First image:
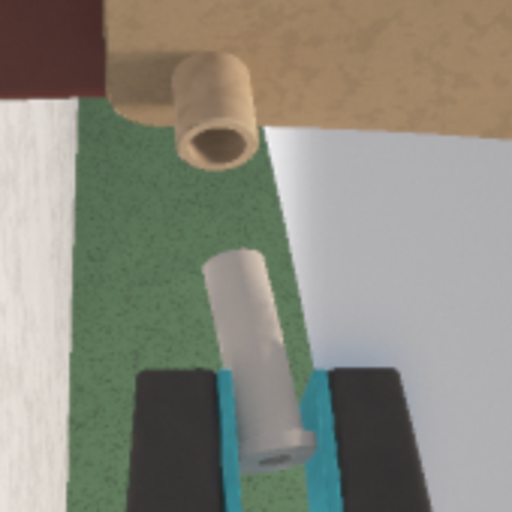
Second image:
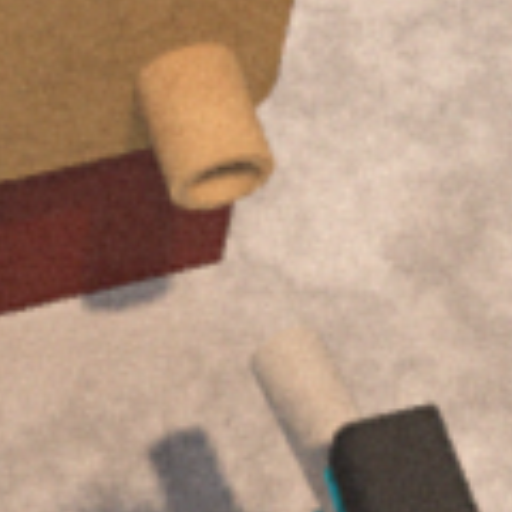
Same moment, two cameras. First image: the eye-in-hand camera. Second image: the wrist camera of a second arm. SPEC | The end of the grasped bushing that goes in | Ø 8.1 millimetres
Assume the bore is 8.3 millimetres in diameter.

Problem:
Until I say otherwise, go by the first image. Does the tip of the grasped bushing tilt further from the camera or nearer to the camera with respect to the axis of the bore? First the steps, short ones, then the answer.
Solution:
Tip at (233, 264)
20 mm back along its center line: (265, 406)
If it were straight, that would be at (244, 403)
The difference has a component of 6.6 px further from the camera
At about 3.3 px/mm, that's 6.6 / 3.3 = 2.0 mm
Its tail end leans asin(2.0 / 20) = 6° that way, so its tip points nearer to the camera
Answer: Nearer

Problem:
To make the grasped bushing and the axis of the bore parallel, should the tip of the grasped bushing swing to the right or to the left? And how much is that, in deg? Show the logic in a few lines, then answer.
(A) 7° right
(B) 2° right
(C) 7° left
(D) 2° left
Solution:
Tip at (233, 264)
20 mm back along its center line: (265, 406)
If it were straight, that would be at (244, 403)
The difference has a component of 20.0 px to the right
At about 8.15 px/mm, that's 20.0 / 8.15 = 2.5 mm
Its tail end leans asin(2.5 / 20) = 7° that way, so its tip points to the left
Answer: A

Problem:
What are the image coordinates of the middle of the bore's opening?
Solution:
(217, 146)

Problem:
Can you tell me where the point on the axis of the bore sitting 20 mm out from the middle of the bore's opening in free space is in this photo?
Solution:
(228, 262)

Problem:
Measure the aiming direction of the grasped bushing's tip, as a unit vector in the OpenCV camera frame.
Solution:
[-0.15, -0.95, 0.28]

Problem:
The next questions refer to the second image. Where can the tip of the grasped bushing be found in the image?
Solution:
(285, 350)

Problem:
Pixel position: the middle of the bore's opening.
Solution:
(224, 182)

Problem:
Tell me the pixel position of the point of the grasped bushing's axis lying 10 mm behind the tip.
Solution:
(325, 430)

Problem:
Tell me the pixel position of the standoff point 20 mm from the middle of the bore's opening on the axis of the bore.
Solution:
(284, 350)

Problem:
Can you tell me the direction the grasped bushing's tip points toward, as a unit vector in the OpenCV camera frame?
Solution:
[-0.34, -0.71, 0.62]

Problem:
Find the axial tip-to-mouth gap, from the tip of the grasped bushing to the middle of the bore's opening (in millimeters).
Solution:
20.3 mm

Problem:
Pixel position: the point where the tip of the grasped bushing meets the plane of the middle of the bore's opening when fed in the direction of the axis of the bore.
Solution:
(224, 180)

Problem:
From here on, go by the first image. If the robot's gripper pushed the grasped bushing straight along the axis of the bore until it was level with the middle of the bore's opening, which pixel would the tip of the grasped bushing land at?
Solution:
(221, 146)
